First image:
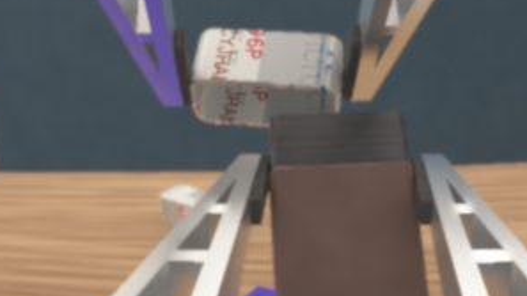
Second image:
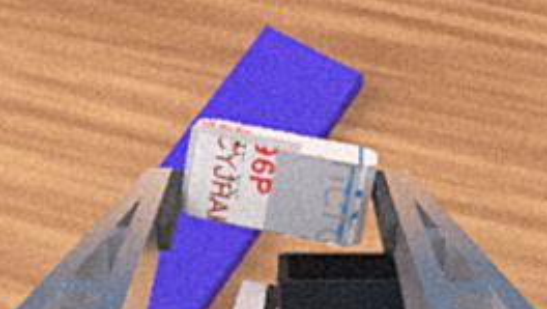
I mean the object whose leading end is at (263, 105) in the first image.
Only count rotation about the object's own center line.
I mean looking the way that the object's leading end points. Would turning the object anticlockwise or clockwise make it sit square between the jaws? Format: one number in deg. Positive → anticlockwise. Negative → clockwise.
5
